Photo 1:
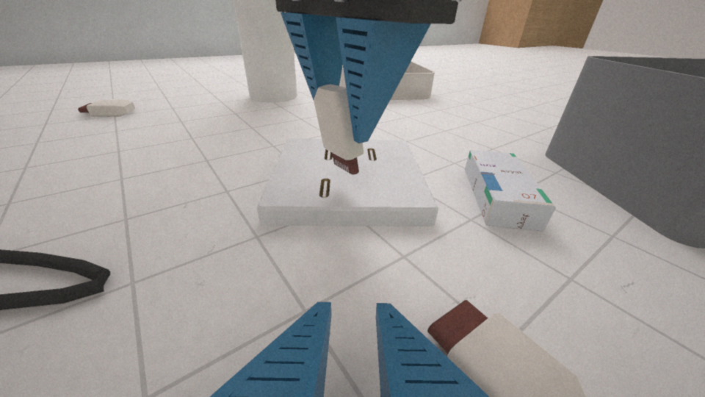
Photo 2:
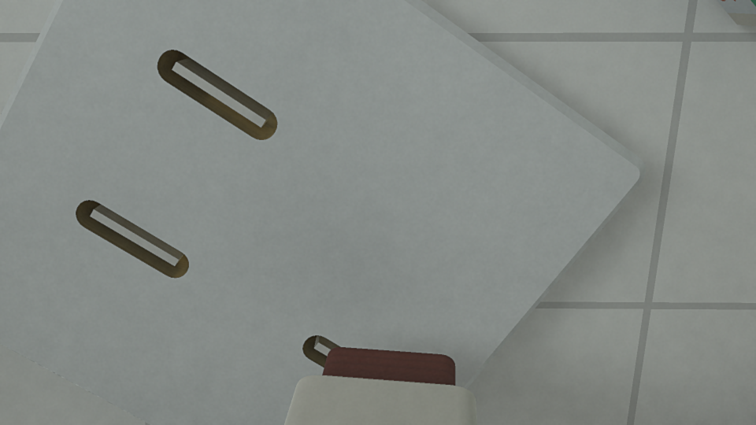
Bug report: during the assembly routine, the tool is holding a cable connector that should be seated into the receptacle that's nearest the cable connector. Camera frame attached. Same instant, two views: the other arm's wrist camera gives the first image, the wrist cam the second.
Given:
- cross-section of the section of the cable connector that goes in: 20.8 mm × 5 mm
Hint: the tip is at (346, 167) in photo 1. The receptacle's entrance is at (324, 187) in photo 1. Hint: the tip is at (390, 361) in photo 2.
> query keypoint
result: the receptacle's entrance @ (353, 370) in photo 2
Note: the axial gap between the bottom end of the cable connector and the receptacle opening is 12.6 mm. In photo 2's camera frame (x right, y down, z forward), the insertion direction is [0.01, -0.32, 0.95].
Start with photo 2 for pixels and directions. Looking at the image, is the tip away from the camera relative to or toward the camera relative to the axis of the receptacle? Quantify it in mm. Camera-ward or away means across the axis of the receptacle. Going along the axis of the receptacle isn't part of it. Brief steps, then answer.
Photo 2: tip at (390, 361), receptacle at (353, 370)
Photo 1: tip at (346, 167), receptacle at (324, 187)
Let g be the gap along the axis, d the offset away from photo 2's camera, and s the offset to the right in photo 2
s ≈ 6.4 mm
In photo 2 it looks -1.8 mm out along the axis: 0.54 g + 0.84 d - 0.04 s = -1.8
In photo 1 it looks 10.2 mm out along the axis: 0.86 g - 0.23 d - 0.45 s = 10.2
Solving: g = 12.6 mm, d = -9.9 mm
Answer: toward, 9.9 mm
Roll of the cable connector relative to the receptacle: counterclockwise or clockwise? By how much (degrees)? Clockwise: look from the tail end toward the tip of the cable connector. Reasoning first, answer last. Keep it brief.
Across its tip, its midline runs from (328, 357) to (454, 366)
Matched to the receptacle, that would run from (337, 330) to (442, 392)
So it's rolled about 33° counterclockwise
Answer: counterclockwise, 33 deg
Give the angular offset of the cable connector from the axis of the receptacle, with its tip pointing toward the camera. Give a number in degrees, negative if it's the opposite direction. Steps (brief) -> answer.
If it were straight, the cable connector would be seen about 32° from end-on
It's seen about 40° from end-on
Its tail end leans 40 - 32 = 8° away from the camera, so its tip points toward the camera
Answer: +8
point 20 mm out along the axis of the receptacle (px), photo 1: (323, 154)
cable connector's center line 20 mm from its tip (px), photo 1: (339, 132)
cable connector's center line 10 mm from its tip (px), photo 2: (385, 406)
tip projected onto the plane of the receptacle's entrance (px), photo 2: (390, 324)
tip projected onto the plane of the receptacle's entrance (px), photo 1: (345, 187)
